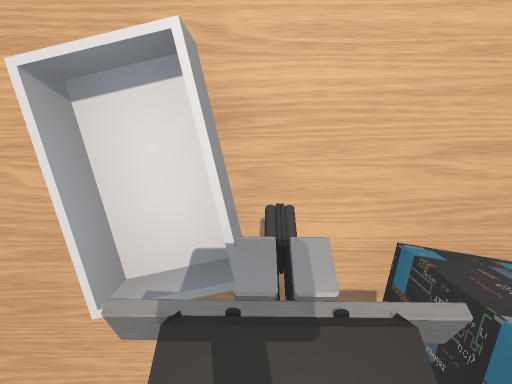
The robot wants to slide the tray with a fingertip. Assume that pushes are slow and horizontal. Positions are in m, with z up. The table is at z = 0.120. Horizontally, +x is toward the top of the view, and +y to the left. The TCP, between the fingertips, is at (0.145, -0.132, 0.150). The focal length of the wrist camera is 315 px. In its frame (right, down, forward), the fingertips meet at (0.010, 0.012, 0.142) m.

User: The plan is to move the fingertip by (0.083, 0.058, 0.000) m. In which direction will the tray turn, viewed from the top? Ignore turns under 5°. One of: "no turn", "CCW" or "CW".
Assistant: CCW

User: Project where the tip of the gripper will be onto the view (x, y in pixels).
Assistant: (139, 21)

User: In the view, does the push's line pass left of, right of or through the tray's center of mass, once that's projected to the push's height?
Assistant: Right of it
